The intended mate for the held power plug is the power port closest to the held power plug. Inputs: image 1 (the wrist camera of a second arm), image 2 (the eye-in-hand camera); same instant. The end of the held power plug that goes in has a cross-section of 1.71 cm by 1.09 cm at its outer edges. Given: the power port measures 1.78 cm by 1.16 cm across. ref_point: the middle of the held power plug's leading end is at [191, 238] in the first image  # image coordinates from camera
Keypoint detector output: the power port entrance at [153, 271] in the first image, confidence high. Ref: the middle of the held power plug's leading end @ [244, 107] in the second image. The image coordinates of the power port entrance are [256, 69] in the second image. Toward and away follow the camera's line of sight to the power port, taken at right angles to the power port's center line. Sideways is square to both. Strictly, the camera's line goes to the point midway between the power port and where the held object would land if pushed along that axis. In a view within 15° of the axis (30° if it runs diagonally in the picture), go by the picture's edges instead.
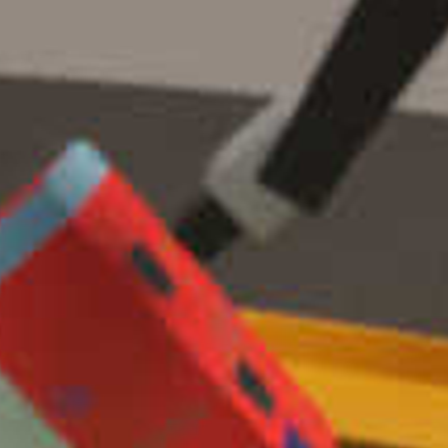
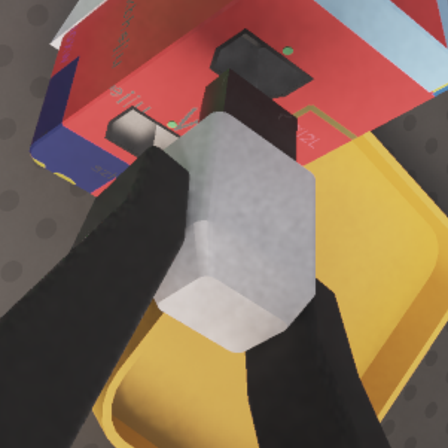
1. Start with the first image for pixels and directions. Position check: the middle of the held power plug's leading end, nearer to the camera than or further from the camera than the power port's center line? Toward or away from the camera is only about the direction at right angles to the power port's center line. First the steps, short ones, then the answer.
The first image: tip at [191, 238], power port at [153, 271]
The second image: tip at [244, 107], power port at [256, 69]
Let g be the gap along the axis, d the offset away from the first image's camera, and s the offset downward in the first image
s ≈ -0.2 mm
In the first image it looks 10.5 mm out along the axis: 0.96 g + 0.28 d = 10.5
In the second image it looks -2.1 mm across the axis (right is positive): 0.63 d - 0.78 s = -2.1
Solving: g = 12.0 mm, d = -3.6 mm
Answer: Nearer
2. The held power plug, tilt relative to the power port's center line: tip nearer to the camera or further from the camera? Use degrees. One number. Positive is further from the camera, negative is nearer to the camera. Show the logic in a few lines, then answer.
If it were straight, the held power plug would be seen about 76° from end-on
It's seen about 69° from end-on
Its back end leans 76 - 69 = 7° nearer to the camera, so its tip points further from the camera
Answer: 7
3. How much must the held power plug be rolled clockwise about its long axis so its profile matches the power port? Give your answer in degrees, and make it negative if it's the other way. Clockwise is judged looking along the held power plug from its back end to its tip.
3
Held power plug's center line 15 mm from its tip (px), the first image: [241, 193]
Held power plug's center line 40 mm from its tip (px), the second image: [223, 303]
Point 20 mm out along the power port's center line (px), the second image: [253, 152]
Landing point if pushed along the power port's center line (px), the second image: [246, 59]
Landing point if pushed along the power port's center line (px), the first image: [149, 273]
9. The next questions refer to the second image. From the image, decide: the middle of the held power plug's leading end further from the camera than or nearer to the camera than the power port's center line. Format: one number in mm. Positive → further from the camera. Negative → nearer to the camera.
-2.8
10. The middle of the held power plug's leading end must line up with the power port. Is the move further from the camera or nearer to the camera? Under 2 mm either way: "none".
Further
